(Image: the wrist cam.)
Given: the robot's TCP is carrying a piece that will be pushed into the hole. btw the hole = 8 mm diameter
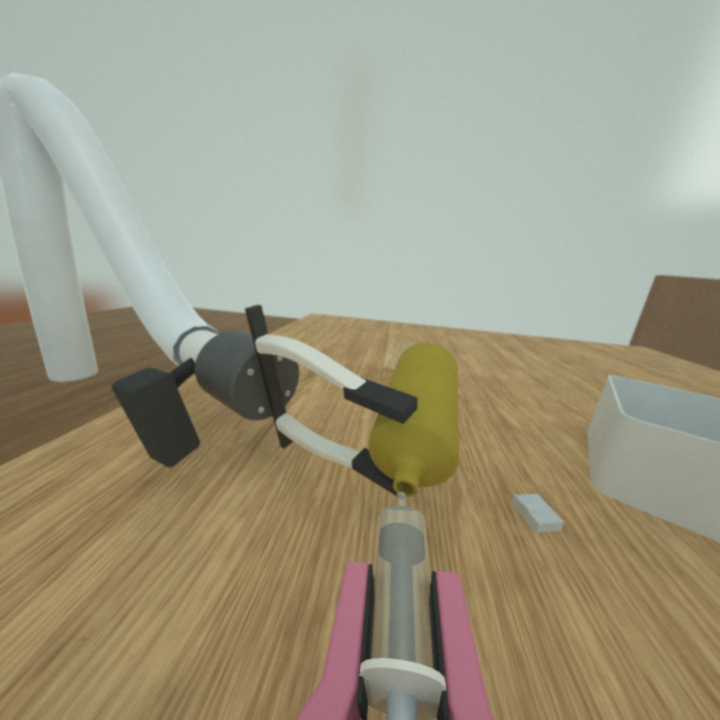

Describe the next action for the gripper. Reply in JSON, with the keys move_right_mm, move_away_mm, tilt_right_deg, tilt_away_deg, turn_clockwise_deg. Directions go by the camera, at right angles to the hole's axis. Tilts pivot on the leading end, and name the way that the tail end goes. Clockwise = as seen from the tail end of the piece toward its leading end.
{"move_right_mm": 1.1, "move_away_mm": 2.0, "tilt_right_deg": -10, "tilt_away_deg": 0, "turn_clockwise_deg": 0}
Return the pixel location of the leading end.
[401, 494]
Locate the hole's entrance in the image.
[405, 488]
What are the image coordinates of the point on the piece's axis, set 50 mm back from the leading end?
[401, 657]
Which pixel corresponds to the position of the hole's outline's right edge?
[413, 490]
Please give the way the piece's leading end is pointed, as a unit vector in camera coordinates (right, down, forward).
[0.13, -0.46, 0.88]
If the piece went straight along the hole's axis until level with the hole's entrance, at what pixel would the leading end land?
[403, 484]
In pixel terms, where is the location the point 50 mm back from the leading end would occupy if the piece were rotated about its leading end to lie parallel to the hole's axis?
[372, 648]
